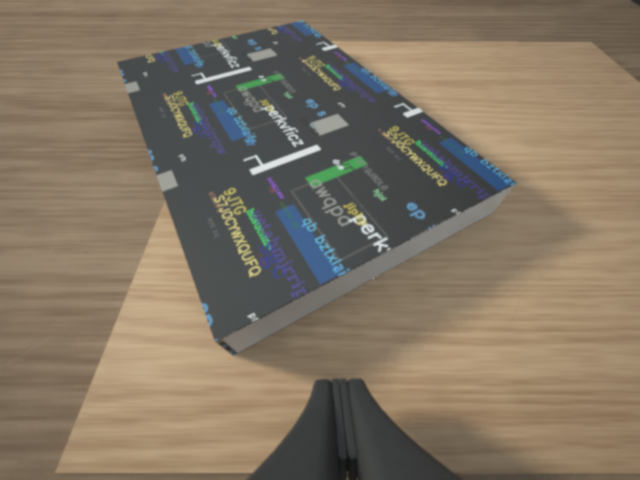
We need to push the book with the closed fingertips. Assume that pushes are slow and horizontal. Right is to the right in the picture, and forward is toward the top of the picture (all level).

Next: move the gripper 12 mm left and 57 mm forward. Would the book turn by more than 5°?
No

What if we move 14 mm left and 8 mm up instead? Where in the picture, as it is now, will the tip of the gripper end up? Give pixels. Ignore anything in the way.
(293, 384)
